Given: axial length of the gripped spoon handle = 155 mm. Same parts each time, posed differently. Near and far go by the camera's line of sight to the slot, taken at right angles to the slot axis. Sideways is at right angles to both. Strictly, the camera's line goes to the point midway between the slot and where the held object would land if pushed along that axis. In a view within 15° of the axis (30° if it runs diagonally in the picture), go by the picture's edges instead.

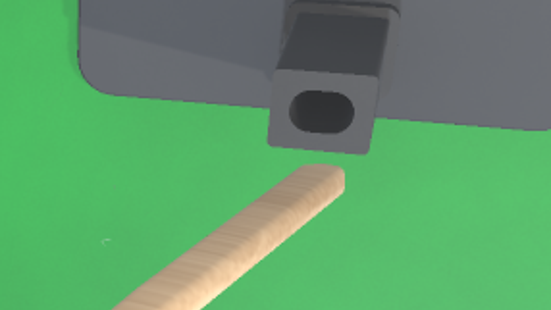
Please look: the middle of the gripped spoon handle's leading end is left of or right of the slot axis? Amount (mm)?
right, 4.0 mm
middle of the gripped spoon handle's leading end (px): x=329, y=173
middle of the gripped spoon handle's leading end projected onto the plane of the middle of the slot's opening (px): x=343, y=114

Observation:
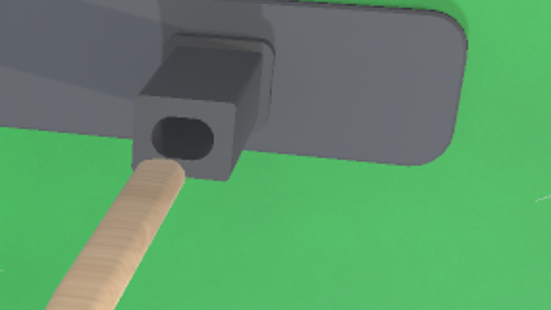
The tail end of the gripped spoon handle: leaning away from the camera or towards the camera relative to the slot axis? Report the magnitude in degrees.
0°
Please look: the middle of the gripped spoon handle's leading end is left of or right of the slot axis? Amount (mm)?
0.0 mm
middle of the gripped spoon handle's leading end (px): x=164, y=167
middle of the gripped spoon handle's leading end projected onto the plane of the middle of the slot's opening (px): x=182, y=138

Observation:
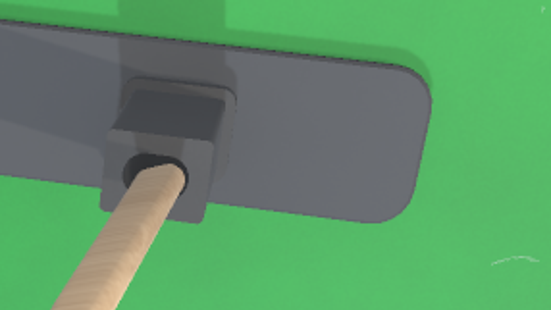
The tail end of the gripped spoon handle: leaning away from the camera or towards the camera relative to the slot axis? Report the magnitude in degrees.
away, 7°
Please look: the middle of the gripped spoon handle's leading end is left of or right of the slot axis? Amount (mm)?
right, 1.2 mm
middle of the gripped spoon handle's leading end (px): x=164, y=173
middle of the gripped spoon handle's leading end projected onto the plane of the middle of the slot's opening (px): x=164, y=172

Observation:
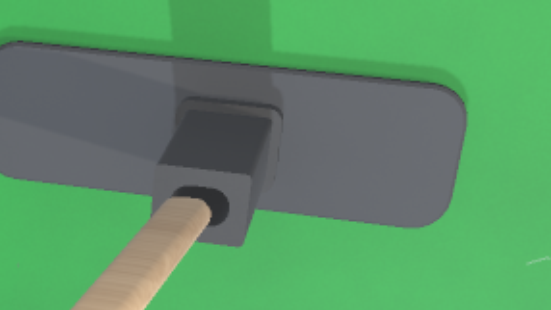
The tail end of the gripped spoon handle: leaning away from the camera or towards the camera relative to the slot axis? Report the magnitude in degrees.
towards, 2°
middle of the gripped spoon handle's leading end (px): x=191, y=206
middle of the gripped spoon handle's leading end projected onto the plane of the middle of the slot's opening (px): x=210, y=163

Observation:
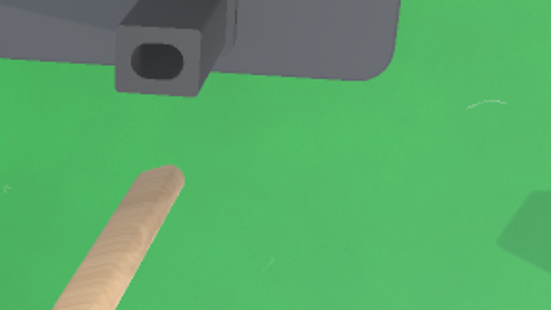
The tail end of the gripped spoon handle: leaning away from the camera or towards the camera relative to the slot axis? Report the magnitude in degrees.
towards, 2°
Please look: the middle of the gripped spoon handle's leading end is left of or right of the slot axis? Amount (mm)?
right, 12.4 mm
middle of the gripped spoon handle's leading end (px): x=164, y=174
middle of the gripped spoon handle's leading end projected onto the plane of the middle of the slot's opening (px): x=225, y=59

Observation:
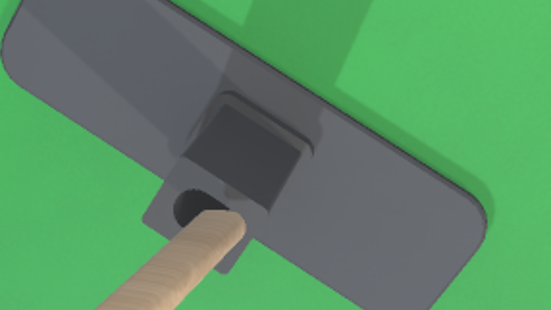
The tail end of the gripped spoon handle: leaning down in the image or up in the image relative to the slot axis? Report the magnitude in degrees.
up, 3°
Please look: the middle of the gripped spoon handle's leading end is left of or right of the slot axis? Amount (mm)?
right, 4.8 mm
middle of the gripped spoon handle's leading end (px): x=227, y=219
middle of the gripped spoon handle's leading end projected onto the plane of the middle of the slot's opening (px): x=231, y=213
